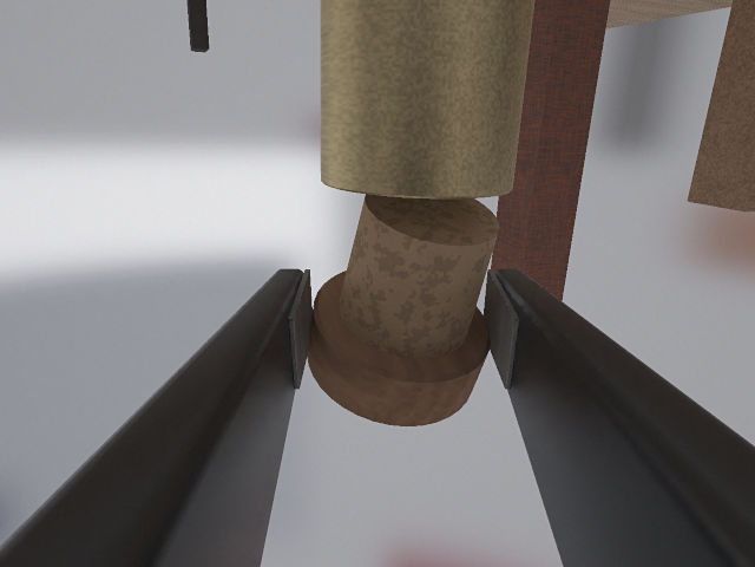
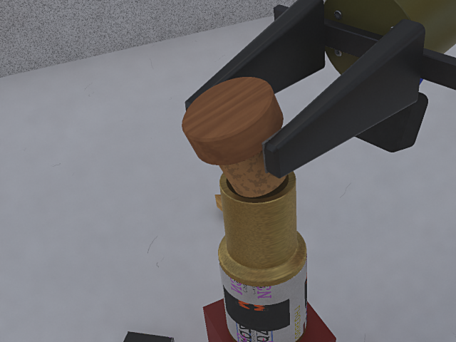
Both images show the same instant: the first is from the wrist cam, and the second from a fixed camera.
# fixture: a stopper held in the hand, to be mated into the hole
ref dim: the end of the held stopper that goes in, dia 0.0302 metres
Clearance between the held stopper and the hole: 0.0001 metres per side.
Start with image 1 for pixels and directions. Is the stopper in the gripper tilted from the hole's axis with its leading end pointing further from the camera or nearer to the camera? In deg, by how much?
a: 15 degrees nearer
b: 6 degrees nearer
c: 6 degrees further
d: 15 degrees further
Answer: a

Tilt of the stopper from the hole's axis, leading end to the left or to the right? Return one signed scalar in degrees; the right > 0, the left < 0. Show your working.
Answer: Leading end at (432, 209)
30 mm back along its center line: (401, 322)
If it were straight, that would be at (423, 343)
The difference has a component of 23.2 px to the left
At about 4.36 px/mm, that's 23.2 / 4.36 = 5.3 mm
Its tail end leans asin(5.3 / 30) = 10° that way, so its leading end points to the right
So: 10

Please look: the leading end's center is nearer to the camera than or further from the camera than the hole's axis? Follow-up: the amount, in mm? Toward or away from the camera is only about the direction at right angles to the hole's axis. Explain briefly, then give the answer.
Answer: Image 1: leading end at (432, 209), hole at (415, 184)
Image 2: leading end at (260, 175), hole at (257, 179)
Let g be the gap along the axis, d the offset away from image 1's camera, and s the offset to the right in image 1
s ≈ 3.7 mm
In image 1 it looks 4.9 mm out along the axis: 0.99 g - 0.12 d = 4.9
In image 2 it looks 1.4 mm across the axis (right is positive): -0.65 d + 0.76 s = 1.4
Solving: g = 5.2 mm, d = 2.2 mm
So: 2.2 mm further

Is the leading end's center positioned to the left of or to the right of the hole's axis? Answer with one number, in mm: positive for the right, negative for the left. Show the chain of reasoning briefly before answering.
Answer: Leading end at (432, 209), hole at (415, 184)
Gap along the axis ≈ 5.2 mm
Pushed straight in, it lands at (434, 183)
Its miss has a component of 18.5 px to the right
Scale that way ≈ 5.05 px/mm
Offset = 18.5 / 5.05 = 3.7 mm
So: 3.7
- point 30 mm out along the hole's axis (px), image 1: (407, 324)
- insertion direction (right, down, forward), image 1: [0.03, -0.95, -0.32]
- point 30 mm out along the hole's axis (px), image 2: (253, 126)
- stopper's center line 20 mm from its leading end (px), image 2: (244, 144)
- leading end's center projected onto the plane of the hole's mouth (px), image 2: (260, 183)
